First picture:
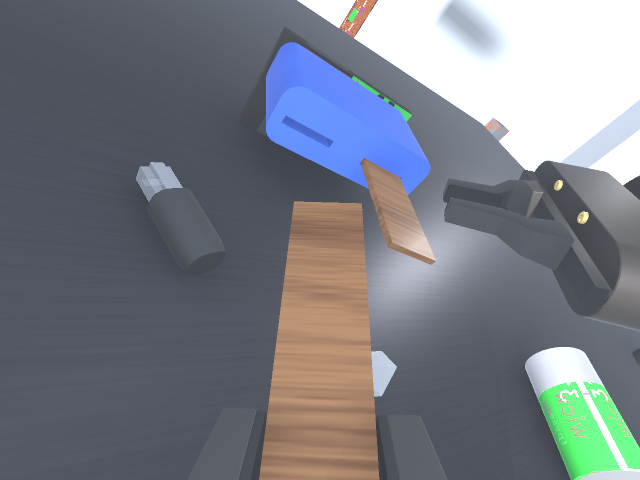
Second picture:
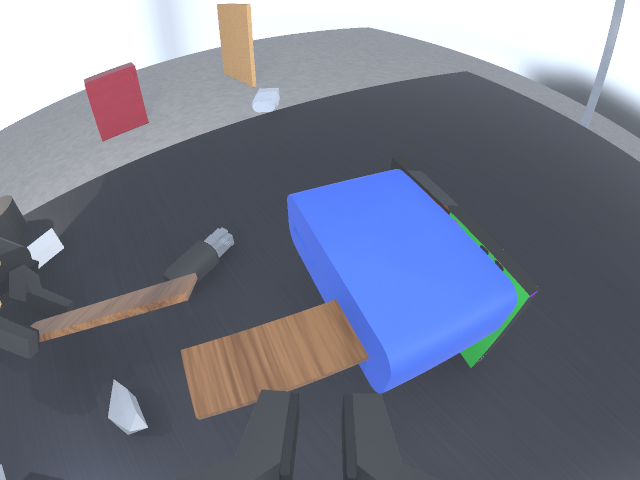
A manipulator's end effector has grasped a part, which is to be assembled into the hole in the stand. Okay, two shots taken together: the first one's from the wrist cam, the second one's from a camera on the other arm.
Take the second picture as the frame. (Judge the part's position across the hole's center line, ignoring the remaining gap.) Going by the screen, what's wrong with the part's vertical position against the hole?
It's low
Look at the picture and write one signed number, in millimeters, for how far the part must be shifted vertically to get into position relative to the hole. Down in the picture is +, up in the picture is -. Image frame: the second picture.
-3.1 mm
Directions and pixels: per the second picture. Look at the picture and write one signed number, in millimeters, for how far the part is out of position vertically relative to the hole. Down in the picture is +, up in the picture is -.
+3.1 mm
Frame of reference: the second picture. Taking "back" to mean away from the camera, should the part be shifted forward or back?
back
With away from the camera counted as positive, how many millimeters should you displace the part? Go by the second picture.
2.5 mm
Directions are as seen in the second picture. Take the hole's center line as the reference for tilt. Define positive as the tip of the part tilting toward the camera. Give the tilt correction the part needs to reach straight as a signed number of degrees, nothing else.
-8
